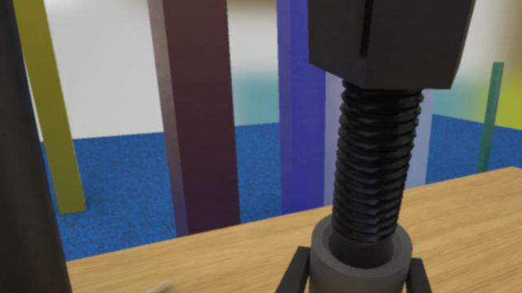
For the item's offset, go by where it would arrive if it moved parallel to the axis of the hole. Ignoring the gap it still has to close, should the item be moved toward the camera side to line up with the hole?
No

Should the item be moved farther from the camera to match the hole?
Yes
